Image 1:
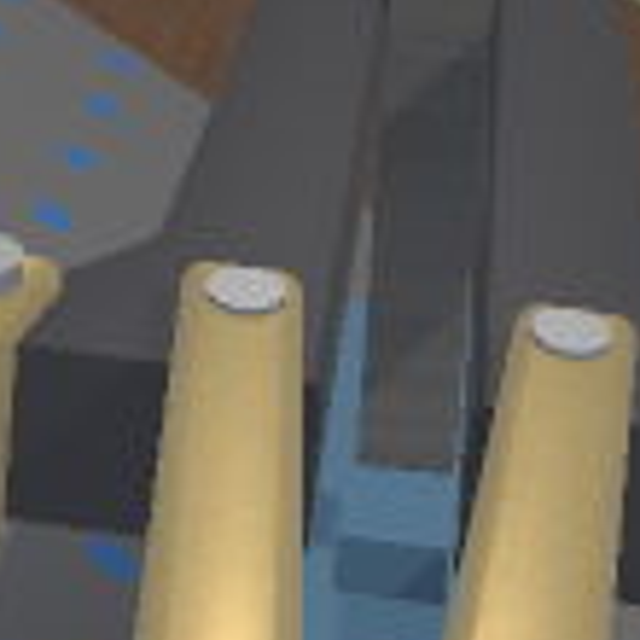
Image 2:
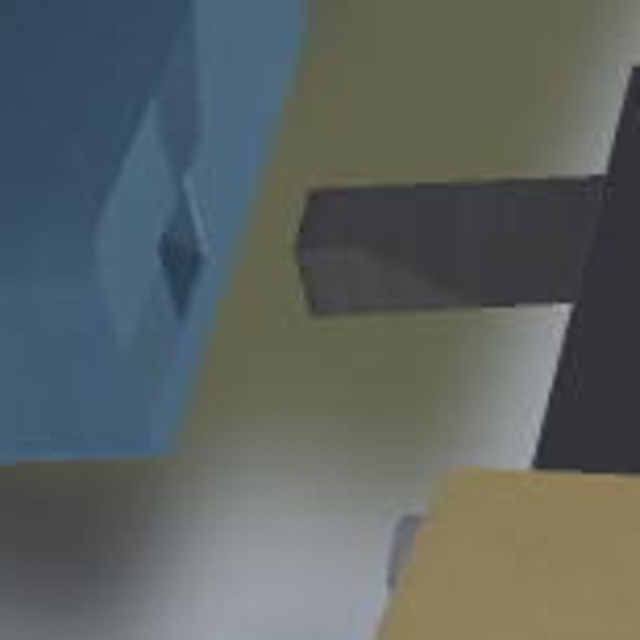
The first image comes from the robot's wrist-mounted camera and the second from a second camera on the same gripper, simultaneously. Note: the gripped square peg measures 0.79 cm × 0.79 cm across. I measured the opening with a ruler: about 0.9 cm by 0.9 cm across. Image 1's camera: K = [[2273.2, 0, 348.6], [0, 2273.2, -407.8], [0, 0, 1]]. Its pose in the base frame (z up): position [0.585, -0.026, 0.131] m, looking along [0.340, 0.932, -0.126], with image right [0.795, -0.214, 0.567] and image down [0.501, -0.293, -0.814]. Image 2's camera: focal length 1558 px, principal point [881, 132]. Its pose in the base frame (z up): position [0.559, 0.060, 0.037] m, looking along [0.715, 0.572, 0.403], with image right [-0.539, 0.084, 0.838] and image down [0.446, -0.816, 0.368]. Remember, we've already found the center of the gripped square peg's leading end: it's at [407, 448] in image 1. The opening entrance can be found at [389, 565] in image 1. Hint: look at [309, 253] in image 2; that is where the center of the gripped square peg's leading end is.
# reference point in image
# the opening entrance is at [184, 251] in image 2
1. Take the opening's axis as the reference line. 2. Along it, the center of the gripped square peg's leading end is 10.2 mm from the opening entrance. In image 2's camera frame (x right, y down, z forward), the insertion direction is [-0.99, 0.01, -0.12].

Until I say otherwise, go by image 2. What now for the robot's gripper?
It's lined up and straight, so slide it straight in.
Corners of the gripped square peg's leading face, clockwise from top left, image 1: [361, 421], [456, 431], [454, 477], [355, 467]
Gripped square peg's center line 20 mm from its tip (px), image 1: [424, 210]
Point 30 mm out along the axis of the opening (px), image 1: [428, 214]
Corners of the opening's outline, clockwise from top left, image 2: [186, 177], [207, 254], [182, 326], [160, 247]
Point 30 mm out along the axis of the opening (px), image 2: [542, 243]
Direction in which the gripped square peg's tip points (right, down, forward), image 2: [-0.99, 0.05, -0.11]
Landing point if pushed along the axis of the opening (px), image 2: [185, 255]
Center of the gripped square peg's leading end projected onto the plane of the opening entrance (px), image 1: [393, 567]
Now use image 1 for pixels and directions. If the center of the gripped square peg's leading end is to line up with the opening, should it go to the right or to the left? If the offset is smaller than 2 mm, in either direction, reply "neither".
neither
